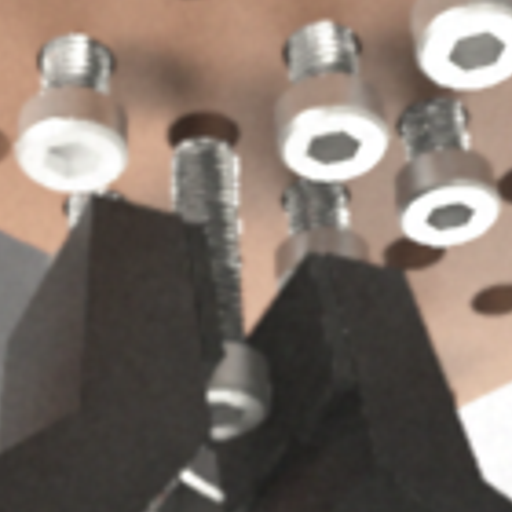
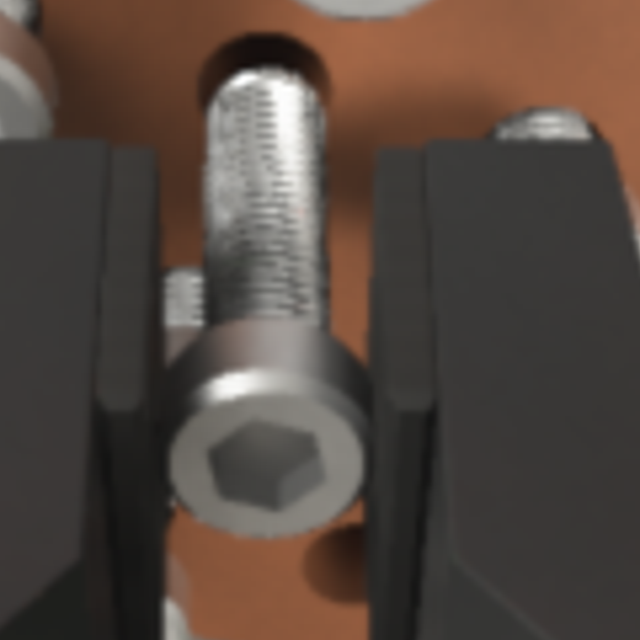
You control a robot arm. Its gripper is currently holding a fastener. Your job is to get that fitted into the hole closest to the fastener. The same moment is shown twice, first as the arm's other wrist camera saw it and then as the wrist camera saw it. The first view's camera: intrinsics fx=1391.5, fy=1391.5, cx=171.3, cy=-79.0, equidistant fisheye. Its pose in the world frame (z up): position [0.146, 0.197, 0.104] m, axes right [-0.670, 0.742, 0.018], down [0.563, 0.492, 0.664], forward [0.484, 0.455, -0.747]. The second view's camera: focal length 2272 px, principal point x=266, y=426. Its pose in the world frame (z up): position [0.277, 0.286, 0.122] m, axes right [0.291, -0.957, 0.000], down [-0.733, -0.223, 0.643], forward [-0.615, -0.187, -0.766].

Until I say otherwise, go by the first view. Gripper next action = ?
It's lined up and straight, so push it straight in.
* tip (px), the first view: x=203, y=156
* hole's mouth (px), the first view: x=203, y=135
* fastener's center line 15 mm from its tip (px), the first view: x=208, y=292
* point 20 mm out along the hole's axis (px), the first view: x=210, y=315
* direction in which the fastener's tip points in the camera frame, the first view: [-0.02, -0.66, 0.75]
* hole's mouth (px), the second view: x=264, y=90
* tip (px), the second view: x=266, y=118
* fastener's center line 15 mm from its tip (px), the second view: x=266, y=294
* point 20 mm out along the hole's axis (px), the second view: x=264, y=325
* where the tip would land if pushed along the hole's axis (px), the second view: x=266, y=91
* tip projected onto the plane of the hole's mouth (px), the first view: x=202, y=134
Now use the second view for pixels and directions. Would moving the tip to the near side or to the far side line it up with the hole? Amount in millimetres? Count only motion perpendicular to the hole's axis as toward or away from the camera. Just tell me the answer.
0 mm
